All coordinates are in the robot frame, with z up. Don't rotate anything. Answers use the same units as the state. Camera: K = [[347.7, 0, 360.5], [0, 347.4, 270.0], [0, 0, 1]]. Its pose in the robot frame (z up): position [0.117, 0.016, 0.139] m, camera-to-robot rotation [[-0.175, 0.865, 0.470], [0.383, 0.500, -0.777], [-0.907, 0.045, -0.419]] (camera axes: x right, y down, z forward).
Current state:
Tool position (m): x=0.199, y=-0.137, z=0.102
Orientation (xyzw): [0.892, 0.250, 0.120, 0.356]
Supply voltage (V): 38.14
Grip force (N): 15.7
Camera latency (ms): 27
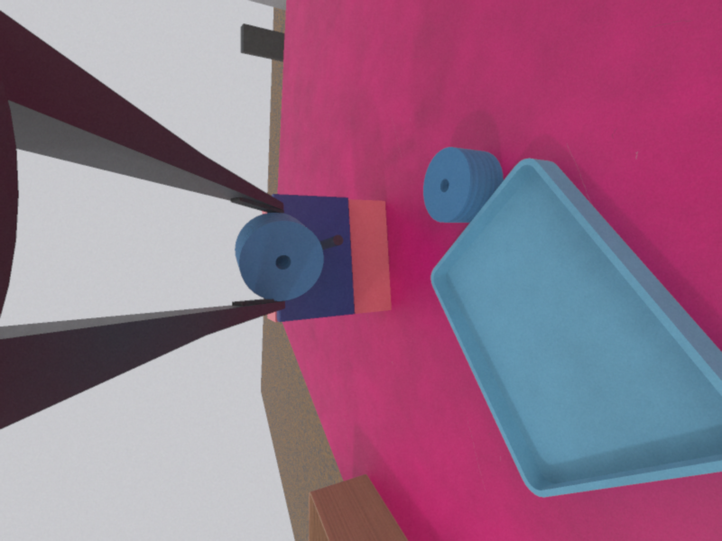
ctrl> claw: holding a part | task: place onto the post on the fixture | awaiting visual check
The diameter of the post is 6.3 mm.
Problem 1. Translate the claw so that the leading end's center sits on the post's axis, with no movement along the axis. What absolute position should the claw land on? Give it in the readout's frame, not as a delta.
x=0.194, y=-0.140, z=0.062

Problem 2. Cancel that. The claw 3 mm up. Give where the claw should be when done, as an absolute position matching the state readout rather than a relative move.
x=0.199, y=-0.137, z=0.105
